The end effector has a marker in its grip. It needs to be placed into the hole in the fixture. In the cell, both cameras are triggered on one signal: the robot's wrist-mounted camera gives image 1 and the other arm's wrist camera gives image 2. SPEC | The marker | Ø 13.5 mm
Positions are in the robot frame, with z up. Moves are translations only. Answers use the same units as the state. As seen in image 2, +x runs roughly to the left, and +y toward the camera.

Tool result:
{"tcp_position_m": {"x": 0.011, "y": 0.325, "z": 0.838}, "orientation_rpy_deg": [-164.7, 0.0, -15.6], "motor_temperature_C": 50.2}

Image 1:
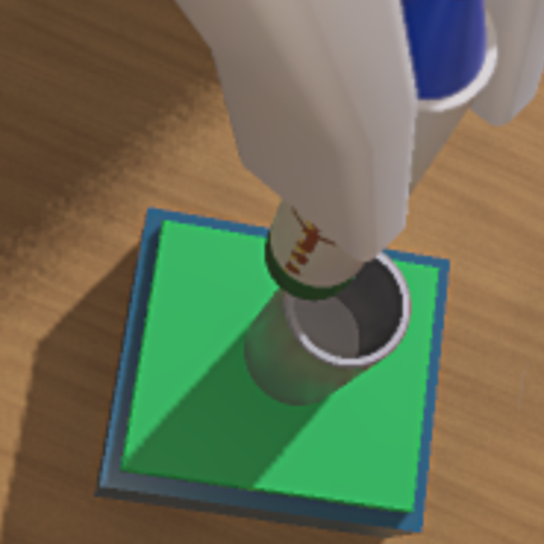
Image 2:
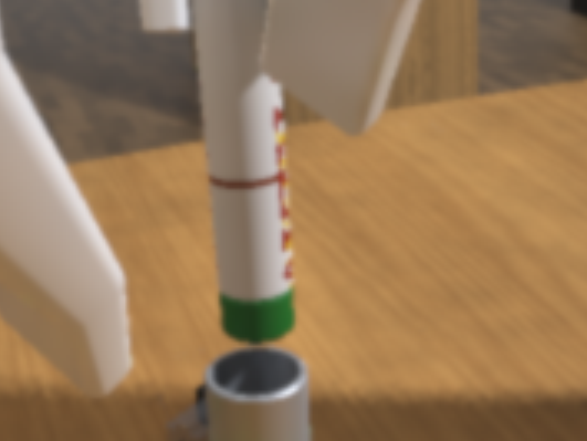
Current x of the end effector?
0.011 m

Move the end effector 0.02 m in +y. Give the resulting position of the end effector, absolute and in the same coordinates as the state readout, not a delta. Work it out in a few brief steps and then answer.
Now at {"x": 0.011, "y": 0.325, "z": 0.838}
Move by {"x": 0.000, "y": 0.020, "z": 0.000}
x: 0.011 + 0.000 = 0.011
y: 0.325 + 0.020 = 0.345
z: 0.838 + 0.000 = 0.838
Answer: {"x": 0.011, "y": 0.345, "z": 0.838}

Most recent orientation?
[-164.7, 0.0, -15.6]
